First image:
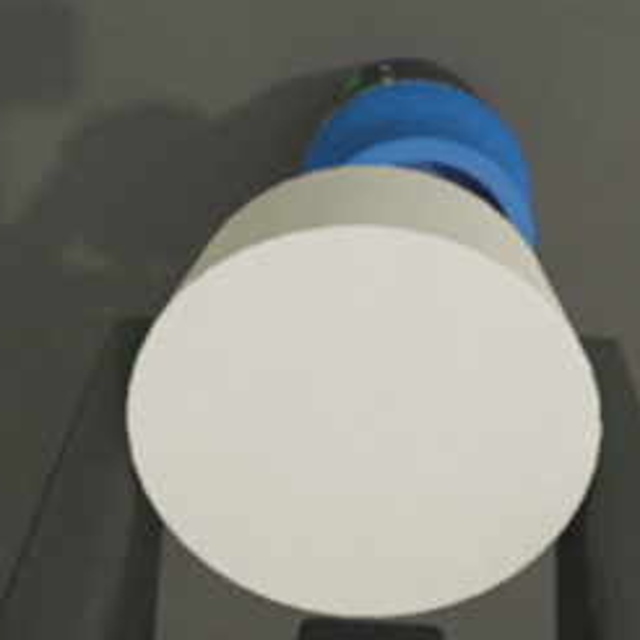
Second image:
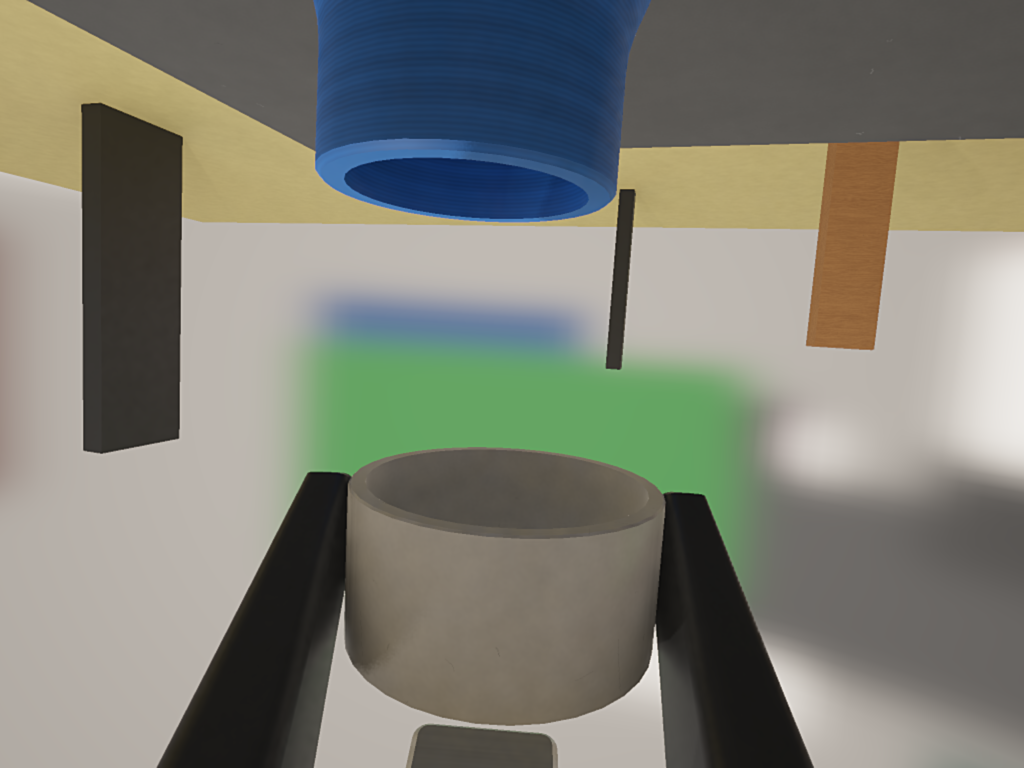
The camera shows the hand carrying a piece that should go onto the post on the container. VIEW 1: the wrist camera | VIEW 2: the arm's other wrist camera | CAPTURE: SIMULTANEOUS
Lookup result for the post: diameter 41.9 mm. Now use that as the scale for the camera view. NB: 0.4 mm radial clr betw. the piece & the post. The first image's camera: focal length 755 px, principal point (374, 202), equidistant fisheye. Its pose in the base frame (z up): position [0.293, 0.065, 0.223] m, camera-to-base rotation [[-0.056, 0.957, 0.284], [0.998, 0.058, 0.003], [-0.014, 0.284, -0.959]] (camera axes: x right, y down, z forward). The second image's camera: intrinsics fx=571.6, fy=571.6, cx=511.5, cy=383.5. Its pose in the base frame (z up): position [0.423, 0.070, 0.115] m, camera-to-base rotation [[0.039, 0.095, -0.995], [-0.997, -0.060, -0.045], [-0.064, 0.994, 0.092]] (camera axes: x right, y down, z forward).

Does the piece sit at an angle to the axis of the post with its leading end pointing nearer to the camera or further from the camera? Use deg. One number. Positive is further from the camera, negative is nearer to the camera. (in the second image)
0
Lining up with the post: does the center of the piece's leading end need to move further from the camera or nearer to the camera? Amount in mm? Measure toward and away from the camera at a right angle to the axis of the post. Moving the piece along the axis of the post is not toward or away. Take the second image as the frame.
2.2 mm nearer
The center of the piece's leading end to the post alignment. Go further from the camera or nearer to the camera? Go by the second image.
Nearer
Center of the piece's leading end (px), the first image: (368, 349)
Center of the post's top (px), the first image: (419, 253)
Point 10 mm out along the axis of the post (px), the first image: (421, 274)
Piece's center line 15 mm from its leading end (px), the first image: (364, 412)
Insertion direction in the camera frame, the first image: [0.01, -0.28, 0.96]
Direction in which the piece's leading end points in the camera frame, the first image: [0.02, -0.28, 0.96]
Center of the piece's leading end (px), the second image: (507, 479)
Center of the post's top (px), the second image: (468, 194)
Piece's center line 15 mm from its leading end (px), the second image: (502, 573)
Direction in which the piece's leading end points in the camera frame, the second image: [0.06, -0.99, -0.10]
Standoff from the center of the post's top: 42.0 mm
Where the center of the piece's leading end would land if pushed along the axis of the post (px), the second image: (525, 202)
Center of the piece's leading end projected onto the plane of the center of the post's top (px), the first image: (373, 239)
